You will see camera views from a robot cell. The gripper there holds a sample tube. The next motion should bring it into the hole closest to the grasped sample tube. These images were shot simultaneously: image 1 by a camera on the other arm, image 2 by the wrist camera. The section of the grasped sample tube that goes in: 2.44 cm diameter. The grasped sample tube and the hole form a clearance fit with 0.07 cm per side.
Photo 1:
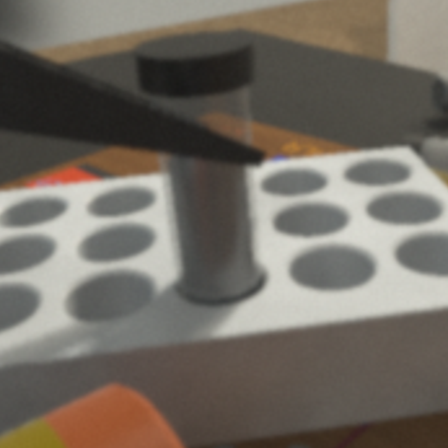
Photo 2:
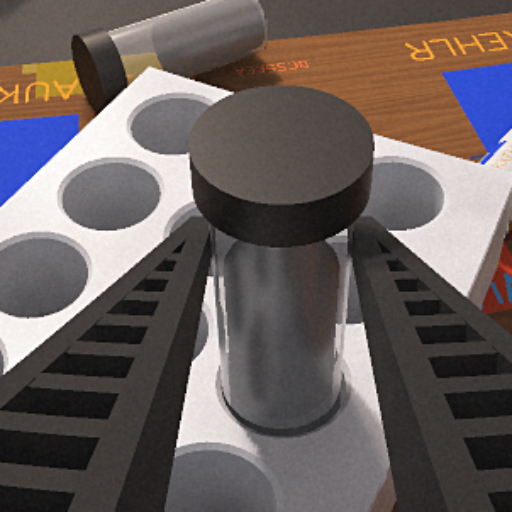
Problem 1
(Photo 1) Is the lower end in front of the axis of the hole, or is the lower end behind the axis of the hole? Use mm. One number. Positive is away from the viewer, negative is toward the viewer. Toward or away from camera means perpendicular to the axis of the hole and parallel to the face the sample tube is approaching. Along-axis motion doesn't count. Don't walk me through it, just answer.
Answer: +0.3

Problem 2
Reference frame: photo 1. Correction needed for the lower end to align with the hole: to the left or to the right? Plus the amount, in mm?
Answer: right, 0.5 mm

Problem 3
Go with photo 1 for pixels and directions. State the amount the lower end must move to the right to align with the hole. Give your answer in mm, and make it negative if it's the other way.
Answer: +0.5

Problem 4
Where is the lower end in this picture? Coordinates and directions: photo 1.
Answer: (219, 278)

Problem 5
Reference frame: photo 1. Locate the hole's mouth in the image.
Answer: (221, 279)

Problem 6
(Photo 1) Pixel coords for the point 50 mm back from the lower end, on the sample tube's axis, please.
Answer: (201, 110)

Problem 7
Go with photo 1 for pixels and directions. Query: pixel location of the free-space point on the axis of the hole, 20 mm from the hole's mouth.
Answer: (214, 217)

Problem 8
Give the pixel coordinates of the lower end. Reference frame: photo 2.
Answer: (281, 382)

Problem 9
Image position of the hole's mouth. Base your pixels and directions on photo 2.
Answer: (283, 382)

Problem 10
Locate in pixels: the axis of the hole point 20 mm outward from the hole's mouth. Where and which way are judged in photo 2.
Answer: (283, 324)

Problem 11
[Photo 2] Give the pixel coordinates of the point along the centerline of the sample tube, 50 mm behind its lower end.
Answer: (281, 215)

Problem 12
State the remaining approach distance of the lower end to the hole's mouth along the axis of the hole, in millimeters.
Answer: 0.2 mm

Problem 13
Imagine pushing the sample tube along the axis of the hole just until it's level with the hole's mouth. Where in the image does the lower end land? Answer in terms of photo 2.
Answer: (281, 383)

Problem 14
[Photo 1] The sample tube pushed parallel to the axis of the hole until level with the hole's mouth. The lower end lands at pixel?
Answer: (219, 279)
